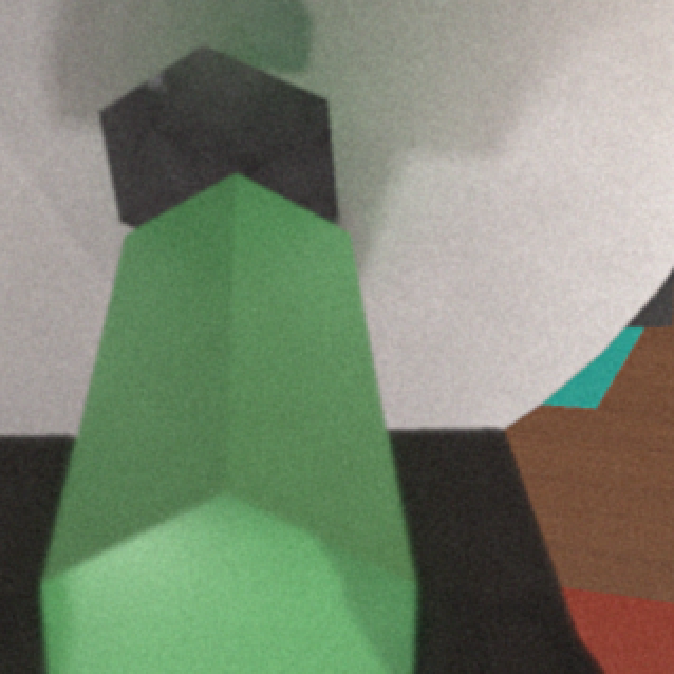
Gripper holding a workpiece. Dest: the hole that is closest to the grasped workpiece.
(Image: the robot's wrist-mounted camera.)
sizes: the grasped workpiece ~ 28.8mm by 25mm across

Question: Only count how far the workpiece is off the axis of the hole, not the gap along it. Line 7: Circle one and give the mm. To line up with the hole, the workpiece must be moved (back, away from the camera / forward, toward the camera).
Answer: Forward, toward the camera, 13.3 mm
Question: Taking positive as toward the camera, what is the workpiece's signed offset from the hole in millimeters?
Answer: -13.3 mm
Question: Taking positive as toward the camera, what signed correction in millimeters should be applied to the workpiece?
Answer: +13.3 mm
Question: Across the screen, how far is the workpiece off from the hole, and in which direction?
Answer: 4.8 mm to the right
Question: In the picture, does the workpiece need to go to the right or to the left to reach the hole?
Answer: It needs to go to the left.
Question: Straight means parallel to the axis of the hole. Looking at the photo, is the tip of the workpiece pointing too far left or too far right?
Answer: It's pointing too far left.
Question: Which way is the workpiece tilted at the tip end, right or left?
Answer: Left
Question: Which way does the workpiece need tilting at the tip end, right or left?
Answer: Right
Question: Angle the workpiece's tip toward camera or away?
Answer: toward
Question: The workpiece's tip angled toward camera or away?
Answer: away
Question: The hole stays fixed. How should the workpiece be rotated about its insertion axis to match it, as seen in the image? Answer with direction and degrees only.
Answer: counterclockwise 5 degrees
